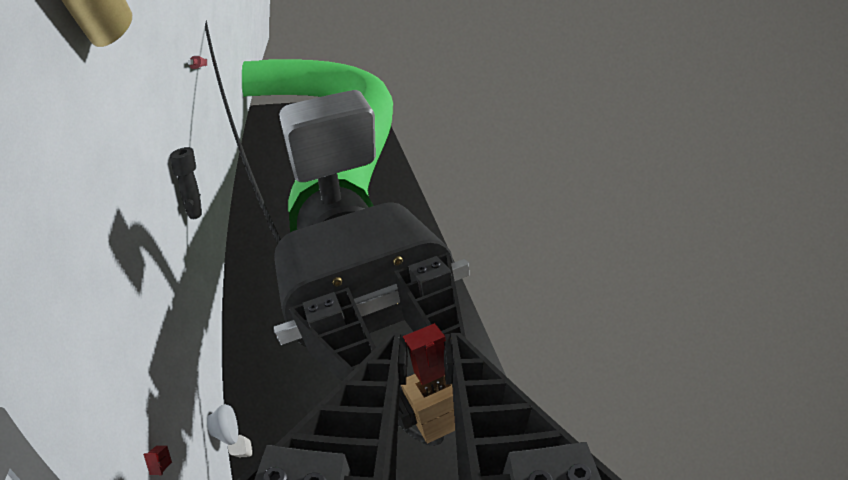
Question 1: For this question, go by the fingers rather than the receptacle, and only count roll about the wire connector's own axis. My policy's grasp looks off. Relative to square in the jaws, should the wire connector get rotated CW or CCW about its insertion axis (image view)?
CW
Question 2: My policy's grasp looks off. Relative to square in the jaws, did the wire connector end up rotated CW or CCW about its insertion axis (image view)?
CCW
